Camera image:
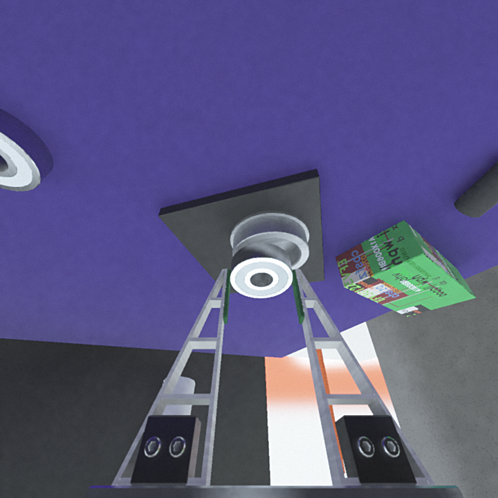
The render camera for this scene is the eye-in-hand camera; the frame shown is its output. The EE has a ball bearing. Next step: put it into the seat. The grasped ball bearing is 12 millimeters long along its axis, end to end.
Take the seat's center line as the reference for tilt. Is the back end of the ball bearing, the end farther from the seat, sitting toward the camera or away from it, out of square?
Toward the camera
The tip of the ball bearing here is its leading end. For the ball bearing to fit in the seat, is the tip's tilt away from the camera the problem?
Yes
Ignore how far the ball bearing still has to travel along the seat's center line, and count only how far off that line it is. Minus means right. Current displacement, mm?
6.6 mm
